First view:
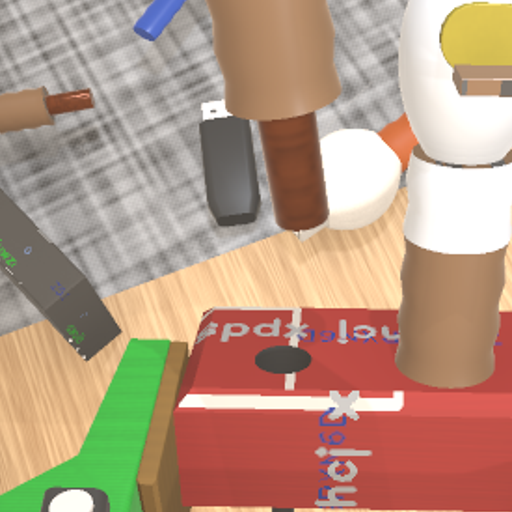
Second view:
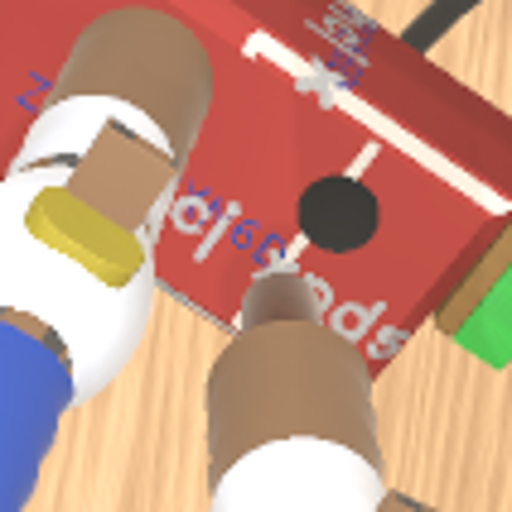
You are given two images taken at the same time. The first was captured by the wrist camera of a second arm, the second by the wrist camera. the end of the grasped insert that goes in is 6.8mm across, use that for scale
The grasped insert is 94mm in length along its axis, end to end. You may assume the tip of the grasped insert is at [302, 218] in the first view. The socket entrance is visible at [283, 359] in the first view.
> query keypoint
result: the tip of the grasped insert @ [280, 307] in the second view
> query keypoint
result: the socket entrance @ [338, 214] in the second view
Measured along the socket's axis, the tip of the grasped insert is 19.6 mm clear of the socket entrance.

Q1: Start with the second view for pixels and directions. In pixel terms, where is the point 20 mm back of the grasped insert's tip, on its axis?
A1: [290, 424]
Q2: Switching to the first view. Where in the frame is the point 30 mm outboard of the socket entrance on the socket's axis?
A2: [279, 134]
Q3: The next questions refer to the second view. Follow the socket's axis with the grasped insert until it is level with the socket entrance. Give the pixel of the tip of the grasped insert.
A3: [311, 203]
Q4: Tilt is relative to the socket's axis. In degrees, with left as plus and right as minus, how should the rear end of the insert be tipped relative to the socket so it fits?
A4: +10°
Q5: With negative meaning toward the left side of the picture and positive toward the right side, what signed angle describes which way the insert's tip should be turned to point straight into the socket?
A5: +10°
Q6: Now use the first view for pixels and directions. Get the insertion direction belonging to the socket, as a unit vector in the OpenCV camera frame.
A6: [-0.01, 0.86, 0.52]
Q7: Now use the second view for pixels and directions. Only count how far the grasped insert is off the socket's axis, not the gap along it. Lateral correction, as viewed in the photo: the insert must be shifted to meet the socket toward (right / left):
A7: Right
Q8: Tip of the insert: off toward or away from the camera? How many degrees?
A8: Away, 4°
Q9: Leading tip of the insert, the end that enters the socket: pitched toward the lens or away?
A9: Away
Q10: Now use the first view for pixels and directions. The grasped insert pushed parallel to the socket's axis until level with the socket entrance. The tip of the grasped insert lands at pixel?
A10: [302, 357]
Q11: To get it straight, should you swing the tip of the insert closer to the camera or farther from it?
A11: closer
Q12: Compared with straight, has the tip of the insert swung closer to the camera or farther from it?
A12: farther
